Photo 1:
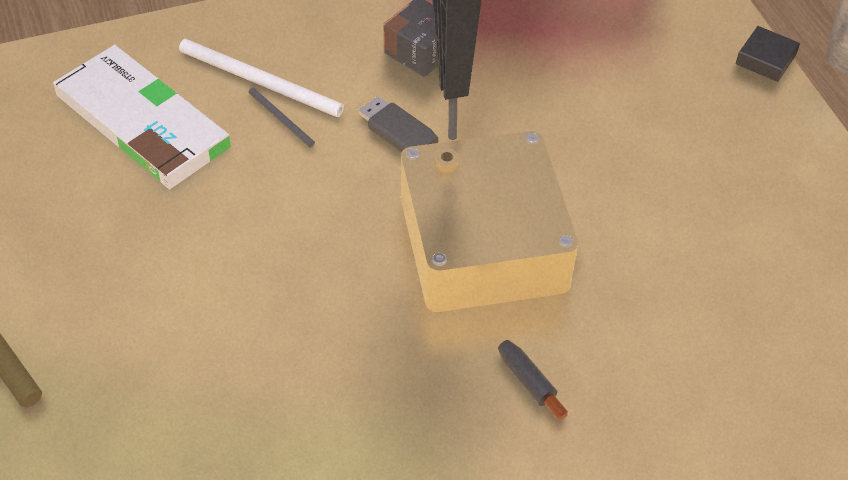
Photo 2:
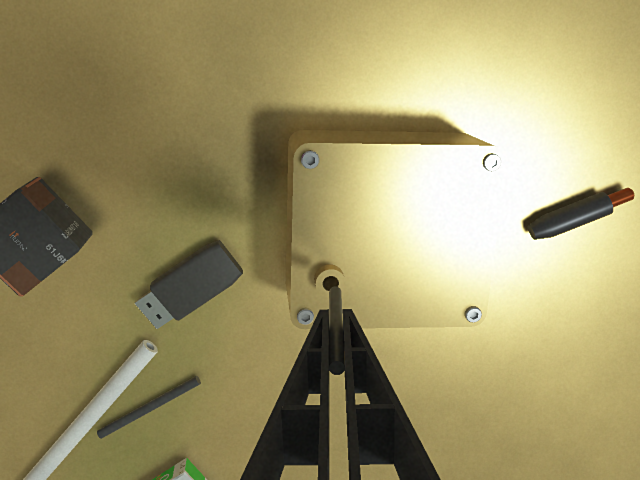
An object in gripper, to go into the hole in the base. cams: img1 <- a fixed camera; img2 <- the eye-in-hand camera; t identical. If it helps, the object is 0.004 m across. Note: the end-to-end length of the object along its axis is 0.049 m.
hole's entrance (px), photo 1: [447, 156]
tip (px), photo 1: [452, 137]
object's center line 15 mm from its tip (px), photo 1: [452, 111]
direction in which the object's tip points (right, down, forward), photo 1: [0.00, 0.71, 0.71]
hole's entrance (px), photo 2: [330, 283]
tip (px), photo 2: [335, 292]
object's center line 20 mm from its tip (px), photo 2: [335, 318]
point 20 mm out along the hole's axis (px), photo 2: [338, 307]
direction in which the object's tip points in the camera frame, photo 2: [0.02, -0.31, 0.95]
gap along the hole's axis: 12.7 mm
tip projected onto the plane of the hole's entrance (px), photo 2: [330, 277]
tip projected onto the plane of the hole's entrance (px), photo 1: [451, 155]
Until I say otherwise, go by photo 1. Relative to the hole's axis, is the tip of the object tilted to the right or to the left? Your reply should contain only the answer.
right
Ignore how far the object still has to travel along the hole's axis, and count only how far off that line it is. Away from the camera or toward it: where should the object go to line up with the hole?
Toward it
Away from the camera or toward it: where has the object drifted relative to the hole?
Away from it
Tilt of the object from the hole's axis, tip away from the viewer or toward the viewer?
toward
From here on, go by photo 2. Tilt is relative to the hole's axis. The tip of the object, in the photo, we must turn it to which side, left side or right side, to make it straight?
left
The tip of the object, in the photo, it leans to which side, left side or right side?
right
